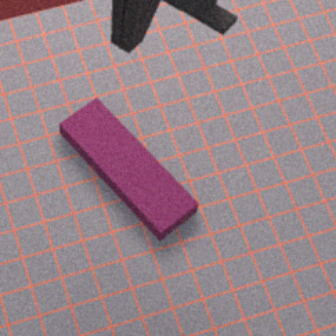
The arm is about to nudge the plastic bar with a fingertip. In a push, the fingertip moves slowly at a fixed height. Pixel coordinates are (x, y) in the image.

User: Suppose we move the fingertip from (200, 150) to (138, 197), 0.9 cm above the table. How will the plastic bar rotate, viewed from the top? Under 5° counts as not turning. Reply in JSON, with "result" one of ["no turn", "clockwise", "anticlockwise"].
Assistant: {"result": "clockwise"}
